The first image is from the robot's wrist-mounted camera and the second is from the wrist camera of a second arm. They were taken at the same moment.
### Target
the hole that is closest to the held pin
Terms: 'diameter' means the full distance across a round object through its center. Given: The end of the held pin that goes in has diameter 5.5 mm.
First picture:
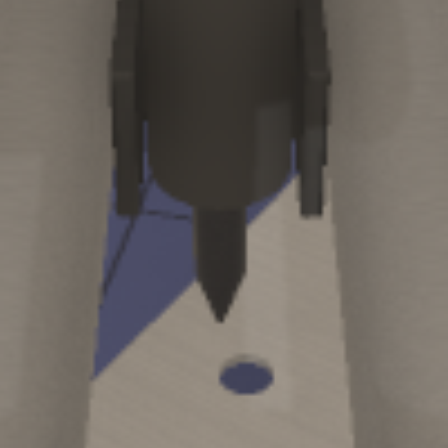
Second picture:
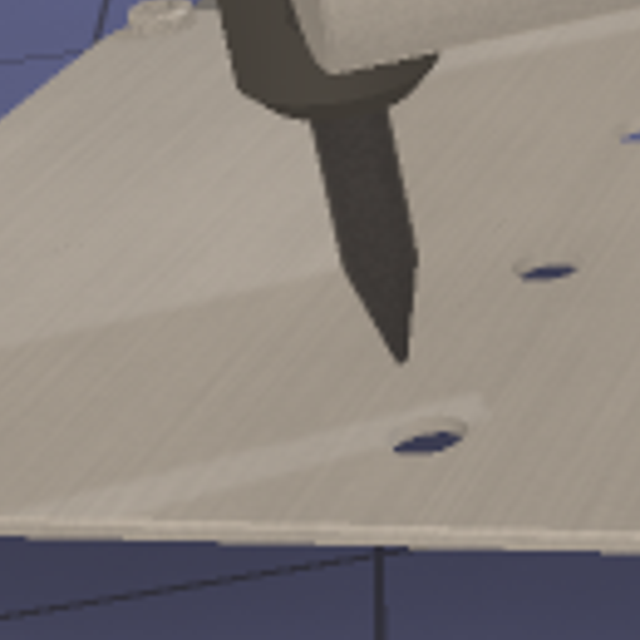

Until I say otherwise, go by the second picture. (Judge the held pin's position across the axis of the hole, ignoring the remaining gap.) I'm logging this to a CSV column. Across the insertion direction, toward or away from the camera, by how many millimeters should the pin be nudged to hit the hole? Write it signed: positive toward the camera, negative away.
-3.0
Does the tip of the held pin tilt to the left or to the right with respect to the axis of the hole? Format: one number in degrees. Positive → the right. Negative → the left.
0.8
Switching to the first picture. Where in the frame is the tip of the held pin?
(220, 320)
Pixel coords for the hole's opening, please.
(246, 374)
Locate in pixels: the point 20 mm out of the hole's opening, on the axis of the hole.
(248, 252)
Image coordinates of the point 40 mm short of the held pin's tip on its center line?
(219, 25)
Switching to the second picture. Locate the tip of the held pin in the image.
(401, 361)
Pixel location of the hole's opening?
(426, 434)
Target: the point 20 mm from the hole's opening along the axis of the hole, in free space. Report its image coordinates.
(380, 194)
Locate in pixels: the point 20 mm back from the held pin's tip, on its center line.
(348, 109)
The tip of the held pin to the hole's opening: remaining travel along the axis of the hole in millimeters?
8.0 mm
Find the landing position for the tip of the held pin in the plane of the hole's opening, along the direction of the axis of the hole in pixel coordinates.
(420, 455)
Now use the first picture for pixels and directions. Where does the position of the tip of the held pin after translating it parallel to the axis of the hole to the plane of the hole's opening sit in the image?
(220, 366)
